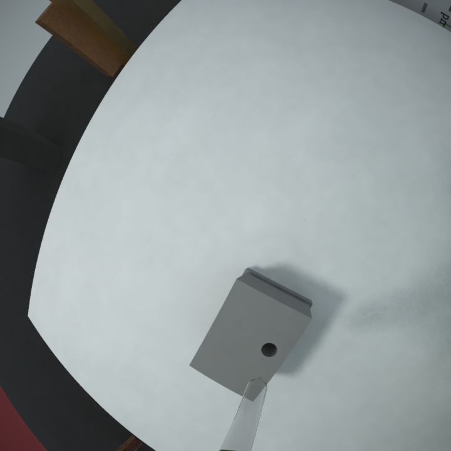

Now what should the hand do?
Swing the grasped vial's rear end 3 deg to the far side, pivoting on its leading end. Shift the grasped vial 0.9 mm right and 1.2 mm to the far side. Then guide it straight in.
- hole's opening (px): (269, 350)
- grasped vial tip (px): (259, 378)
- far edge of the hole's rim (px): (267, 356)
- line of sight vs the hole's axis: 26 deg
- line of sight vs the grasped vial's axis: 31 deg
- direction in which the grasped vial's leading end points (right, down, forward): [0.27, 0.12, 0.96]
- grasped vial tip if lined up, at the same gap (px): (260, 380)
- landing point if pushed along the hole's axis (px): (268, 348)
